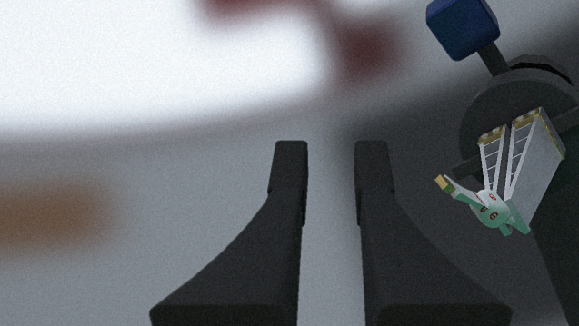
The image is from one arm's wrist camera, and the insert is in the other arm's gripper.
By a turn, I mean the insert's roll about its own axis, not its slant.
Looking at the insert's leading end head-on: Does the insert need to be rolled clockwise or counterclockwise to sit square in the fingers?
Clockwise
